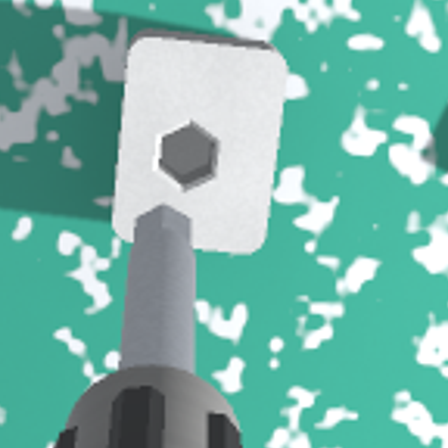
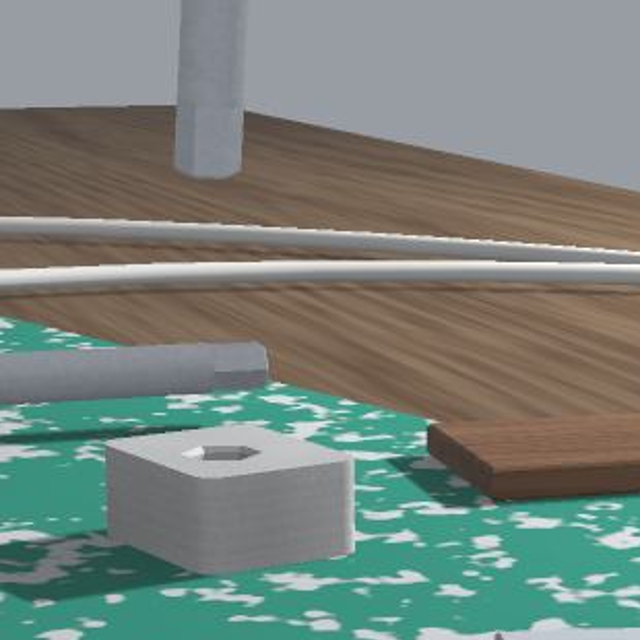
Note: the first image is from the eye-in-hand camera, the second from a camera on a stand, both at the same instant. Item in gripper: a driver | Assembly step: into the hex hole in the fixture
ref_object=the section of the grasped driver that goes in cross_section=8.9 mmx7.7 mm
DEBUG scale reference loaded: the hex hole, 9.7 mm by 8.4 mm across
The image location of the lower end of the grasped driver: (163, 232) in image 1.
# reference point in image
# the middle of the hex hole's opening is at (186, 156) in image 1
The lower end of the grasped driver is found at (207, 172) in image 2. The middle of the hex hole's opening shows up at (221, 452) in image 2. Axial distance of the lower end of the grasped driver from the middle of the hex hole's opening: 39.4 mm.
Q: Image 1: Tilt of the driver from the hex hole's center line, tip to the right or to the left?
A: right

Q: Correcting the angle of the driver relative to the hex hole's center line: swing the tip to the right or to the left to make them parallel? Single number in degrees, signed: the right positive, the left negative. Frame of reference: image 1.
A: -2

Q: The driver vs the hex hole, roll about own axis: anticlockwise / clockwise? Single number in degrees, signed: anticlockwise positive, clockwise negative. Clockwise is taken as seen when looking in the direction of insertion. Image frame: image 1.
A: +6

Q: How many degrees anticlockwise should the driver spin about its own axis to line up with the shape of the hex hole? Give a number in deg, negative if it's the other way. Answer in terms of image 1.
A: -6

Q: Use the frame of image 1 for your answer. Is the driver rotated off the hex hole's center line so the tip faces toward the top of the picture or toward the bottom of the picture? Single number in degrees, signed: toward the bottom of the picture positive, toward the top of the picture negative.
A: -9

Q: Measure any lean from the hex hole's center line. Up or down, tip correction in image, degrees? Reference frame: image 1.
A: Down 9°

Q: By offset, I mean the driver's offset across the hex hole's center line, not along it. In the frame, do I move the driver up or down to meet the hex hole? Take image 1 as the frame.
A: up
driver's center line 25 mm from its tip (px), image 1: (159, 306)
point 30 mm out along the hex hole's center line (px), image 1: (191, 191)
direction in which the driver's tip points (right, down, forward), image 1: [0.03, -0.56, 0.83]
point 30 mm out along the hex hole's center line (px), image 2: (217, 238)
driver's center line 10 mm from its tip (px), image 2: (210, 98)
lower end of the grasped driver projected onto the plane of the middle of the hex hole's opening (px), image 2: (213, 461)
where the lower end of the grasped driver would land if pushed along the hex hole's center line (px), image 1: (160, 181)
